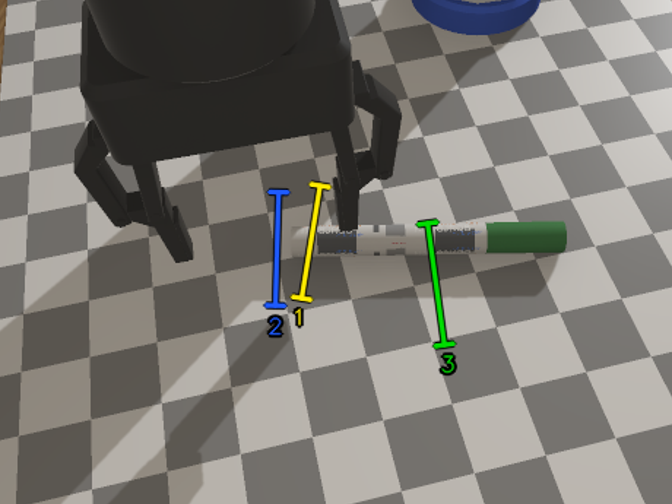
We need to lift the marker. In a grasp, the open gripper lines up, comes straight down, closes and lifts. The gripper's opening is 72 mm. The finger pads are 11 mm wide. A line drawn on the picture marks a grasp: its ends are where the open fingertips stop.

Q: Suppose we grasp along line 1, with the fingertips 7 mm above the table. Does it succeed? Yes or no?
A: Yes
